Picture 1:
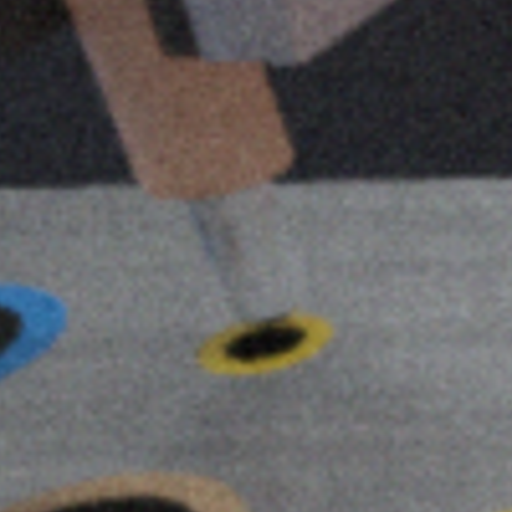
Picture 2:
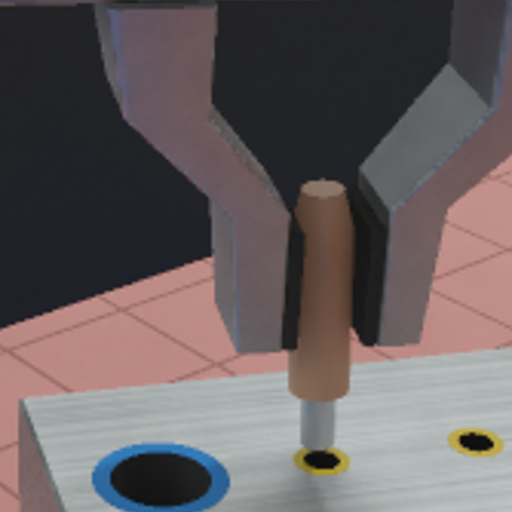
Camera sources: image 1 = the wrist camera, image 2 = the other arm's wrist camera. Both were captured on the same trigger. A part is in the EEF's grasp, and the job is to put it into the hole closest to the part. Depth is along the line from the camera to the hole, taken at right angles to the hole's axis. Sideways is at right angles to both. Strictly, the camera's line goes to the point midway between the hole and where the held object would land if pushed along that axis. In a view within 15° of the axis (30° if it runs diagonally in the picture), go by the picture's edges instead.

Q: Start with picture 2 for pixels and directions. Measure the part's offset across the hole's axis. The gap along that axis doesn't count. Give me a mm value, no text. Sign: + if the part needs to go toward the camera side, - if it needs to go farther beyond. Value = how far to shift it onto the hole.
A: 2.0

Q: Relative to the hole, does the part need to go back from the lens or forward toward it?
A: Forward toward the lens, 2.0 mm.

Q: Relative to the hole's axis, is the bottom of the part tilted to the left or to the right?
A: Right

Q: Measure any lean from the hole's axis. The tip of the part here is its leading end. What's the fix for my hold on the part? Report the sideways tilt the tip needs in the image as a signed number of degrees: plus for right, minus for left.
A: -3°
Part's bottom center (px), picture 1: (272, 313)
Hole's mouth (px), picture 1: (265, 343)
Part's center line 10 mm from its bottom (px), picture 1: (224, 185)
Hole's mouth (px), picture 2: (321, 460)
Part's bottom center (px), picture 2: (317, 446)
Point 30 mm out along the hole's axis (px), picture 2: (336, 291)
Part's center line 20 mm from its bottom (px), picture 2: (319, 335)
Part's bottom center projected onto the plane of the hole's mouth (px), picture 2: (316, 453)
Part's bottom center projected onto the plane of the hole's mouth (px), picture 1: (277, 329)

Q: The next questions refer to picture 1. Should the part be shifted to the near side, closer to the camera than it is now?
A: Yes

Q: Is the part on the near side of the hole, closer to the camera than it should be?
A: No
